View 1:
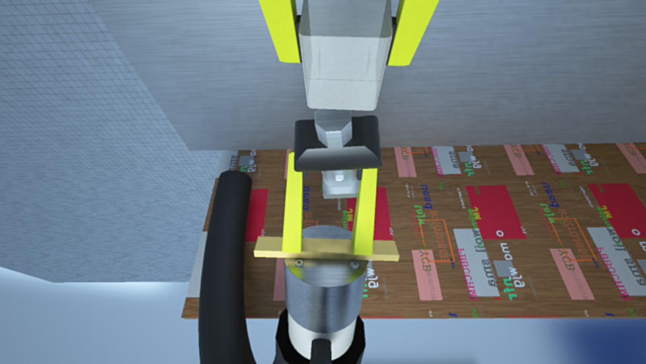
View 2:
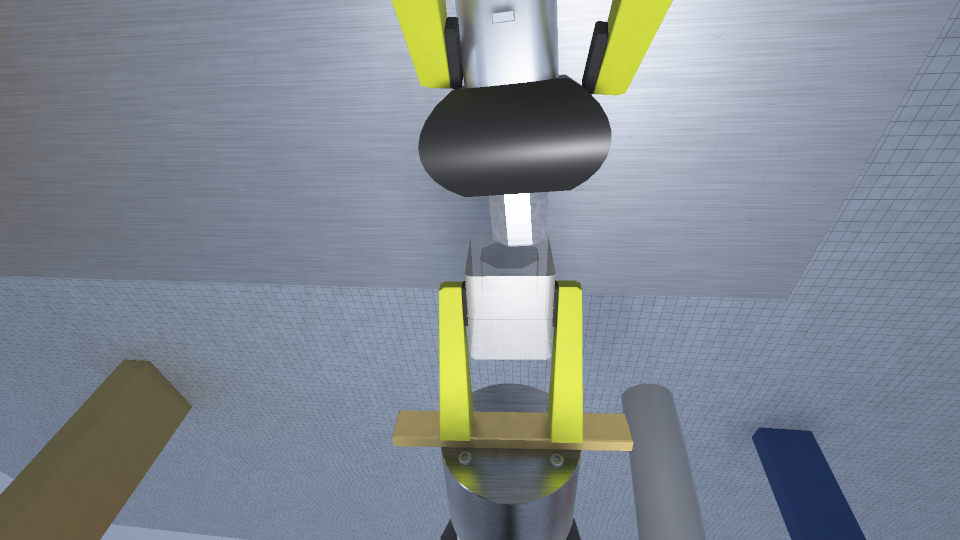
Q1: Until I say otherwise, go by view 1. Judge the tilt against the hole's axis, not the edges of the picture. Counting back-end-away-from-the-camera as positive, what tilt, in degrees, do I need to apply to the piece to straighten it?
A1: -4.1 degrees

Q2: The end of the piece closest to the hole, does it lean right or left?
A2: It leans left.

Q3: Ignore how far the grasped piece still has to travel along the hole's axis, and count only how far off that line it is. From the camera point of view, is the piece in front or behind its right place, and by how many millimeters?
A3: In front, 8.0 mm

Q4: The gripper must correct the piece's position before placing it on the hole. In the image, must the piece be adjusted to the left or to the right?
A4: To the right

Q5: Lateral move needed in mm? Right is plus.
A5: 3.4 mm
